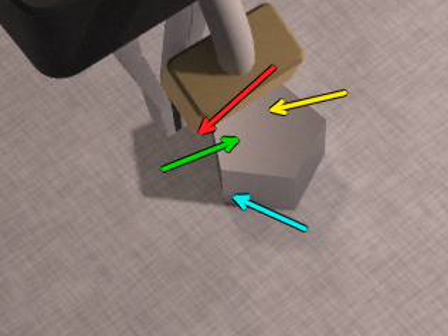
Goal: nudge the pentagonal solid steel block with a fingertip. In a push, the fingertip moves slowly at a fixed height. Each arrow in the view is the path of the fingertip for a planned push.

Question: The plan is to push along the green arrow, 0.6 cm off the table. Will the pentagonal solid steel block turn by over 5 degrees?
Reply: Yes
